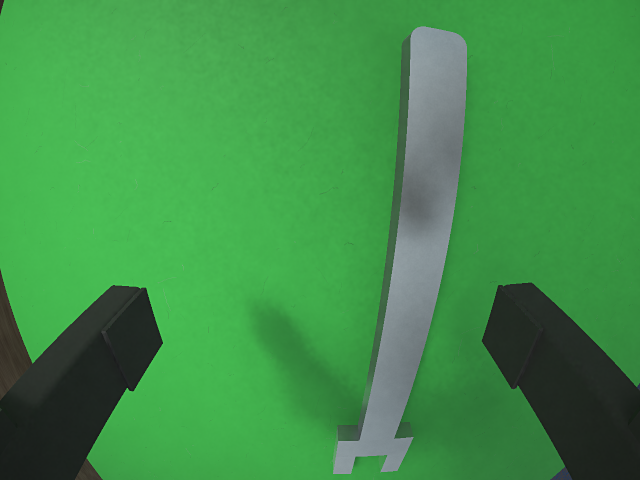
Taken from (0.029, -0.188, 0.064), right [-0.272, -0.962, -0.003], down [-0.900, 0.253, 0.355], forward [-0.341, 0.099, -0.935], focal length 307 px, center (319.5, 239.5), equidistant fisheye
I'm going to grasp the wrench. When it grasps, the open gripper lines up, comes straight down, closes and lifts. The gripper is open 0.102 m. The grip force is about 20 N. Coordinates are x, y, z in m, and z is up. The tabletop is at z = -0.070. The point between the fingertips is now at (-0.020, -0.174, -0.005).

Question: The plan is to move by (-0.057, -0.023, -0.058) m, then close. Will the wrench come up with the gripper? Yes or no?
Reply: Yes

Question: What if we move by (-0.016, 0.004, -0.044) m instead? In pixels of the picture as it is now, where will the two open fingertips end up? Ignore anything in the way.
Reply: (208, 292) and (437, 291)

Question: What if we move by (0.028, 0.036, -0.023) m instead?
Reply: (88, 236) and (350, 233)

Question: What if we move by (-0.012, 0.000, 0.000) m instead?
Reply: (172, 346) and (487, 342)

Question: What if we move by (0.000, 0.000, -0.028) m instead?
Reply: (187, 275) and (456, 273)
